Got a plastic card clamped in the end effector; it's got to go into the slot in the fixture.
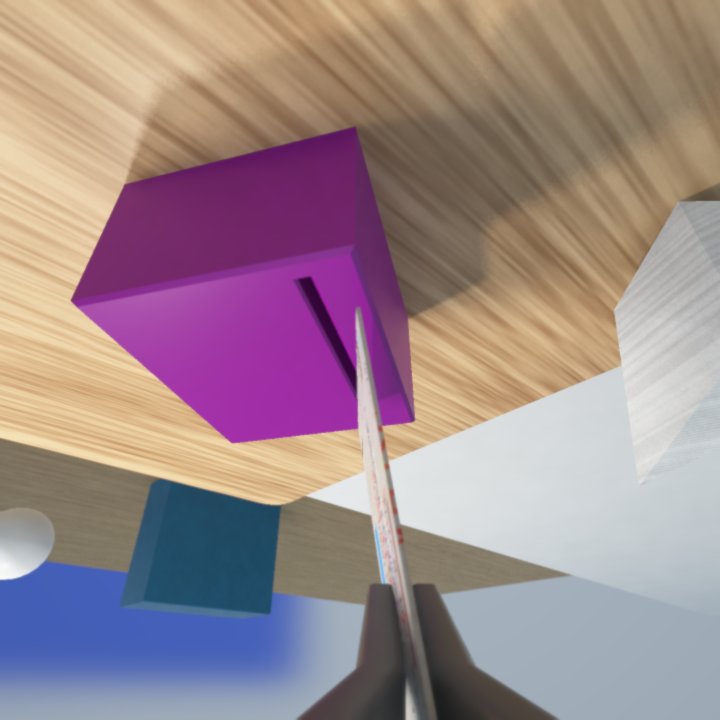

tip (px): (358, 378)
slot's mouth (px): (341, 354)
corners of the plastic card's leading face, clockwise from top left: (355, 311), (359, 310), (361, 426), (358, 426)
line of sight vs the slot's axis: 54°
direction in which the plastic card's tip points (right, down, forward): [-0.14, -0.80, 0.58]
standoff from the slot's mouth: 6.5 mm
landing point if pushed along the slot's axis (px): (359, 358)
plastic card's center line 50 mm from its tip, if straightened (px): (358, 593)
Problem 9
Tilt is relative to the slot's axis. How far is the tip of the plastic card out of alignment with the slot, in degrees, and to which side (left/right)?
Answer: 8 degrees, left
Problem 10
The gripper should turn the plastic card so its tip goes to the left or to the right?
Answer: So the tip goes to the right.
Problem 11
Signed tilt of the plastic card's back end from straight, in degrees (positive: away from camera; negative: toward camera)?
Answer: -2°
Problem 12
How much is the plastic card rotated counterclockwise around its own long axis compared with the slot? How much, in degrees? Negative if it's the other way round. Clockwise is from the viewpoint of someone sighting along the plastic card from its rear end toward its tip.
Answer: -14
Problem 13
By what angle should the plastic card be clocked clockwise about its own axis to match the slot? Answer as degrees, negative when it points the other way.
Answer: -14
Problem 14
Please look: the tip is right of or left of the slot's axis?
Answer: right
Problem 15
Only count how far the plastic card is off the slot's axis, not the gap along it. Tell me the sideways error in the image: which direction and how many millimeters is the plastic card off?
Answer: Right, 4.7 mm
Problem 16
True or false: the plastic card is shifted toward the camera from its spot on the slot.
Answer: False
